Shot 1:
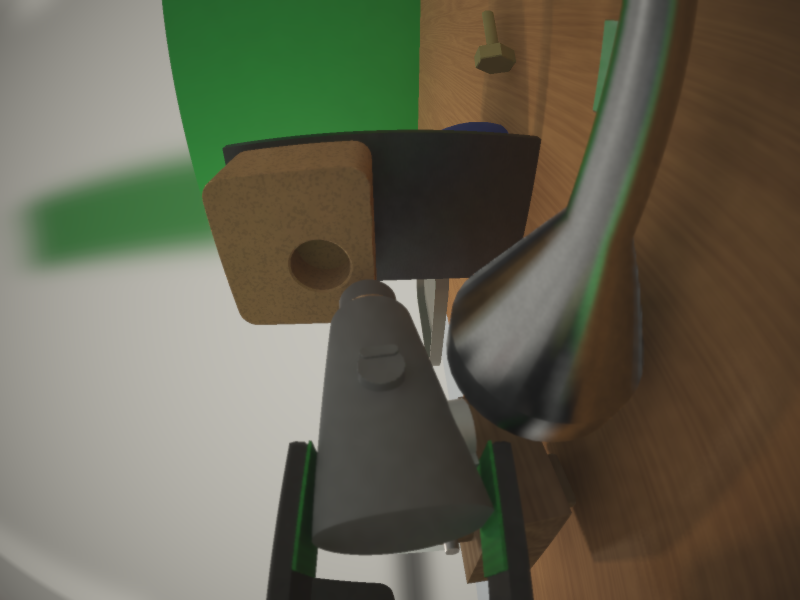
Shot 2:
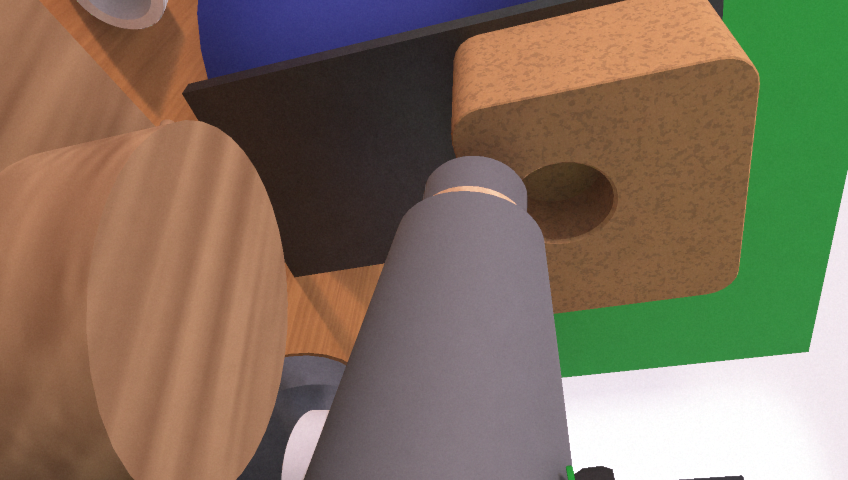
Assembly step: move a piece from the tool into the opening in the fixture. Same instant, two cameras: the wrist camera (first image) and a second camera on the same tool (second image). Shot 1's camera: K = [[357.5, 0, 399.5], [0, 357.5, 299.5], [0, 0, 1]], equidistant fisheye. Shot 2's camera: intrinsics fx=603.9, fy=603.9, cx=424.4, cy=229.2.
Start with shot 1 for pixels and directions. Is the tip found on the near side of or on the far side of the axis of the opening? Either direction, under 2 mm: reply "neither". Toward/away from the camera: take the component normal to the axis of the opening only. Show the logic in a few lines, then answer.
Shot 1: tip at (367, 301), opening at (319, 267)
Shot 2: tip at (475, 193), opening at (562, 205)
Let g be the gap along the axis, d the offset away from shot 1's camera, and s the offset to the right in shot 1
s ≈ 18.8 mm
In shot 1 it looks 8.9 mm out along the axis: 0.59 g + 0.8 d - 0.1 s = 8.9
In shot 2 it looks -5.4 mm out along the axis: 0.67 g - 0.73 d - 0.15 s = -5.4
Solving: g = 6.0 mm, d = 9.0 mm
Answer: far side

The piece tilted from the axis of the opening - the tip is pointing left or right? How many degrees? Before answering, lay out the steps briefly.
Tip at (367, 301)
50 mm back along its center line: (384, 416)
If it were straight, that would be at (366, 420)
The difference has a component of 17.0 px right
At about 3.65 px/mm, that's 17.0 / 3.65 = 4.7 mm
Its tail end leans asin(4.7 / 50) = 5° that way, so its tip points left
Answer: left, 5°

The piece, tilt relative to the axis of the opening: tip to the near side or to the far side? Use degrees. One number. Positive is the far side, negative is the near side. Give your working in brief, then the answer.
If it were straight, the piece would be seen about 41° from end-on
It's seen about 39° from end-on
Its tail end leans 41 - 39 = 2° to the near side, so its tip points to the far side
Answer: 2
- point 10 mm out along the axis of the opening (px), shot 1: (316, 283)
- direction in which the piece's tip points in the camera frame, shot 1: [-0.16, -0.62, 0.77]
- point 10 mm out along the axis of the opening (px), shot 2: (567, 236)
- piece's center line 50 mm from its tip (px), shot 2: (448, 419)
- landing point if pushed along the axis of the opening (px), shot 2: (475, 176)
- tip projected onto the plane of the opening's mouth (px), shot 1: (367, 291)

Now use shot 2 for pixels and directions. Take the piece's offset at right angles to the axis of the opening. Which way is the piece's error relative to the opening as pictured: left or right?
Left
